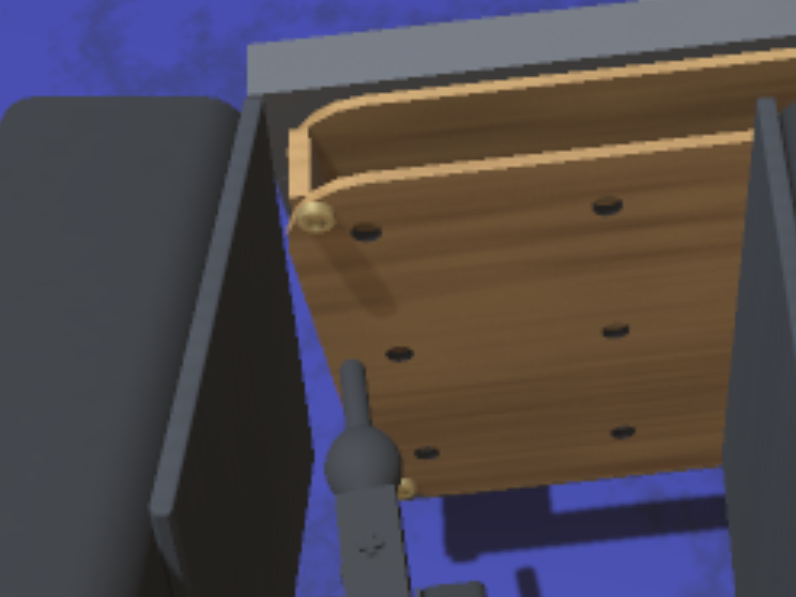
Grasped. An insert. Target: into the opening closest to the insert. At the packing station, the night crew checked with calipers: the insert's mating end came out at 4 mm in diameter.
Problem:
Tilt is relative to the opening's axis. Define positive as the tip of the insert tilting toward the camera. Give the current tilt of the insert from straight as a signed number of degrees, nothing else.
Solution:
-8.7

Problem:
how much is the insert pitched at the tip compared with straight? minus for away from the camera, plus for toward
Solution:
-8.7°

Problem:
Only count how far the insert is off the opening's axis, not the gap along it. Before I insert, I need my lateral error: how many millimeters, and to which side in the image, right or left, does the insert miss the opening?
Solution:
7.5 mm, left

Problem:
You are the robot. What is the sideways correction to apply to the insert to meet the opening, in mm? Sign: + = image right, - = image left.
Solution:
+7.5 mm

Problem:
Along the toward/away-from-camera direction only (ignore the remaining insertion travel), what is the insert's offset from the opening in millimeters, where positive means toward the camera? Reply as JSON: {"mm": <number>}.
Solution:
{"mm": 8.3}

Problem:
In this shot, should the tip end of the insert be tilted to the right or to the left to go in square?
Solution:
It should be tilted to the right.

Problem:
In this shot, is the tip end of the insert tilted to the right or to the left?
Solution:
It's tilted to the left.
